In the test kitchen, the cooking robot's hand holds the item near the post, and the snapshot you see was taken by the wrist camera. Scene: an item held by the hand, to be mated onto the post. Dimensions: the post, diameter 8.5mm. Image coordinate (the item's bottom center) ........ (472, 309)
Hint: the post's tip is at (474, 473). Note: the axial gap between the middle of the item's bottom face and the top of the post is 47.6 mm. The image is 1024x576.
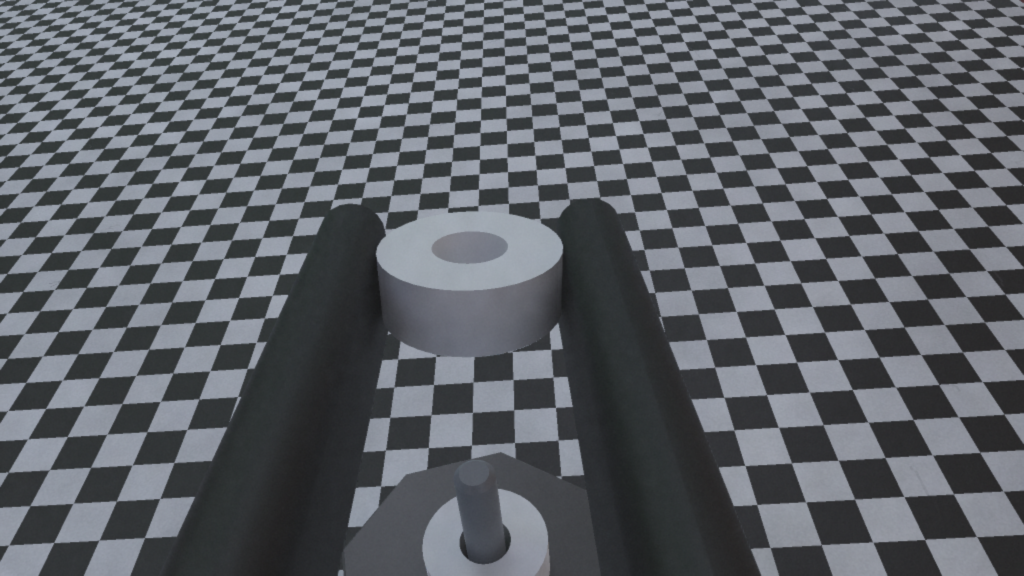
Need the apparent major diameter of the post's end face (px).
31 px
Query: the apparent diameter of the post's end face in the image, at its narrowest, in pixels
25 px
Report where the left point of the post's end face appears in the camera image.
(458, 475)
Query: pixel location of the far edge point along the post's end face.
(472, 461)
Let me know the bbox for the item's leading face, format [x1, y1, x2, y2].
[382, 270, 561, 358]
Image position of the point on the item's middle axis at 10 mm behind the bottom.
(470, 250)
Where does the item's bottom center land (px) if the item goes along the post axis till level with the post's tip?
(497, 496)
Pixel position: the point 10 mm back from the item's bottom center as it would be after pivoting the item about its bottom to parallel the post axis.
(465, 257)
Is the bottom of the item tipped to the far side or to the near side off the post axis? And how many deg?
near side, 10.9°
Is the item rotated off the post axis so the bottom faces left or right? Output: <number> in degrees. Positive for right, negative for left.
-5.1
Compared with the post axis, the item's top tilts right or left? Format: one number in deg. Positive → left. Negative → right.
-5.1
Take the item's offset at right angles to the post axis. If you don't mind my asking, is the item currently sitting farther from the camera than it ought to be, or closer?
closer
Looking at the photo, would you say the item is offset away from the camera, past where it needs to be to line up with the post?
No
